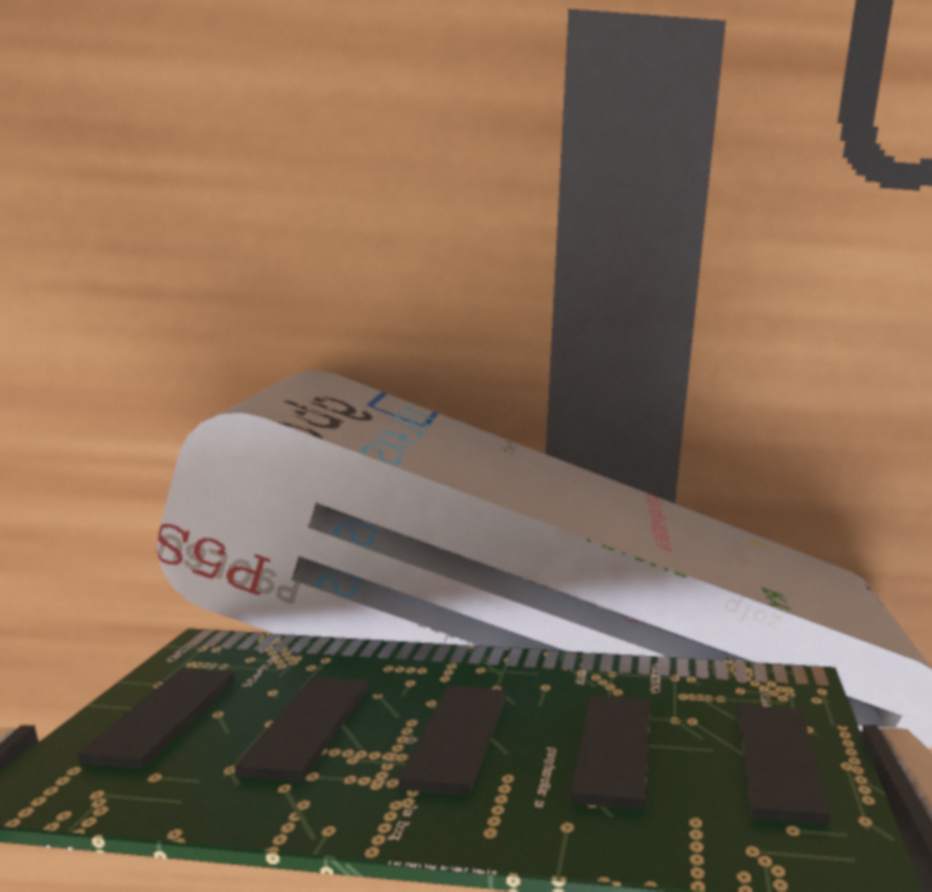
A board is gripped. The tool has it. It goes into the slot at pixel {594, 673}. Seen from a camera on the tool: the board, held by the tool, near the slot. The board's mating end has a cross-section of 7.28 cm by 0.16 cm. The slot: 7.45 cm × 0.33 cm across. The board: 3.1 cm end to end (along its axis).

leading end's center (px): (497, 652)
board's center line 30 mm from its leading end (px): (401, 862)
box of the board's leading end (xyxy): [201, 627, 820, 678]
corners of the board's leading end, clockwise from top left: (201, 627), (820, 664), (819, 678), (203, 640)
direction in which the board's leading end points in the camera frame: [0.11, -0.24, 0.96]
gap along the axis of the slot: 5.4 mm
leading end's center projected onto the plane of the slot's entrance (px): (502, 626)

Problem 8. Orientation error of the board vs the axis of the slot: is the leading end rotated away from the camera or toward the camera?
away

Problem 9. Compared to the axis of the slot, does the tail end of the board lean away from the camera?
no

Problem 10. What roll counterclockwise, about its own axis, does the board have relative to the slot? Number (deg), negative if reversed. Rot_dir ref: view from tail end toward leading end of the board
22

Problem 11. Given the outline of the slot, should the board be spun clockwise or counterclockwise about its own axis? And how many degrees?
clockwise, 22°

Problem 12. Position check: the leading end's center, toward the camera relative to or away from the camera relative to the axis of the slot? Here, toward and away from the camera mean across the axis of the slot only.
toward

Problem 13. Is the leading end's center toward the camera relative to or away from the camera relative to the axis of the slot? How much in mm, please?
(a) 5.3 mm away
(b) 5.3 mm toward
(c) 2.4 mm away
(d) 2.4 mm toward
b

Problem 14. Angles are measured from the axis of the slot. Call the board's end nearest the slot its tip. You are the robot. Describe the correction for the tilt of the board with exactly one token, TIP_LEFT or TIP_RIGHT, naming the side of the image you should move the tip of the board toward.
TIP_LEFT
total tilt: 7°
